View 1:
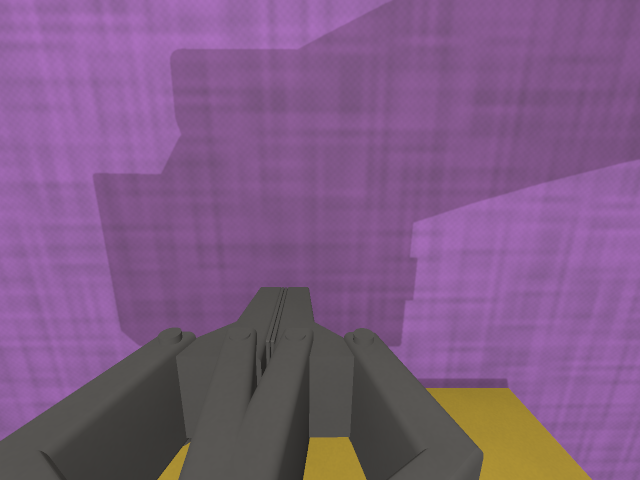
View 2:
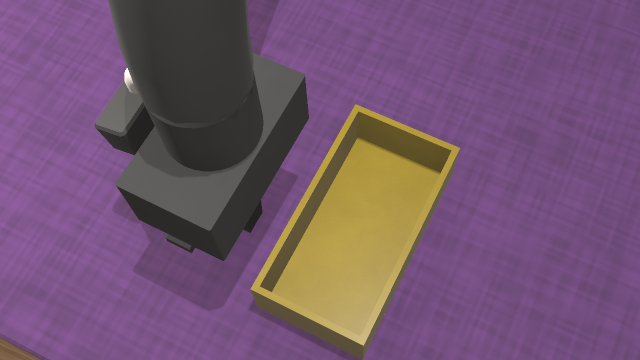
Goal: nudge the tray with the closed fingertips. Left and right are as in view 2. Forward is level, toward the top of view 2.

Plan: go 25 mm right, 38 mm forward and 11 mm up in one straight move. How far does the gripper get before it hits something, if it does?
All the way
